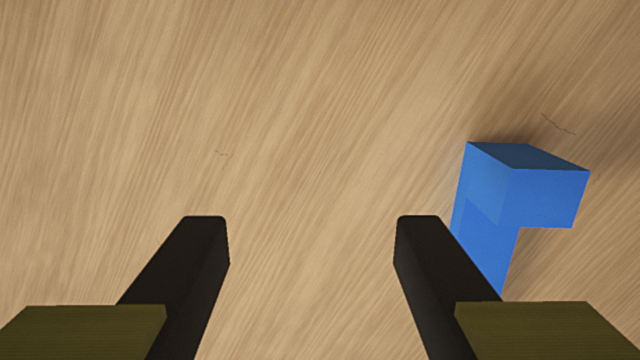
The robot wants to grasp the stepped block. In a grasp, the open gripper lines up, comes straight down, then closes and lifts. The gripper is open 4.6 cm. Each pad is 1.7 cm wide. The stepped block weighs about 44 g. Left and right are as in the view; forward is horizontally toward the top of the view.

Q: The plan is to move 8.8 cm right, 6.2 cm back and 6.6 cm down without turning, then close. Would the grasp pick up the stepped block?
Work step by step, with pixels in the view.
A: Open fingertips: (435, 275) and (521, 275)
Their height above the table: 0.4 cm
Way in: clear.
The fingers overlap it by 0.7 cm from their tips.
Width at the pads: 2.8 cm
Once gripped, the pads press on it head-on.
Weight: about 44 g
Center of mass: (495, 218), 3.9 cm horizontally from the middle of where it's gripped
The pads can hold that.
Answer: Yes.
